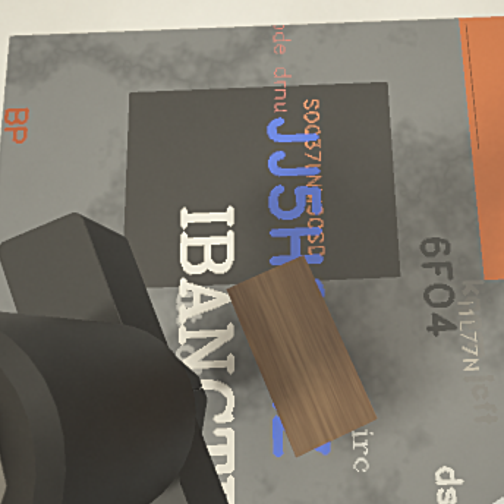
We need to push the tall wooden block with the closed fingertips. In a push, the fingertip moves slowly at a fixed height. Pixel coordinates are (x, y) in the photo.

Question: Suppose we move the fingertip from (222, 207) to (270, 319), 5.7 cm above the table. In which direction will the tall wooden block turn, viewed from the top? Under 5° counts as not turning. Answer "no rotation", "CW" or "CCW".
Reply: CCW
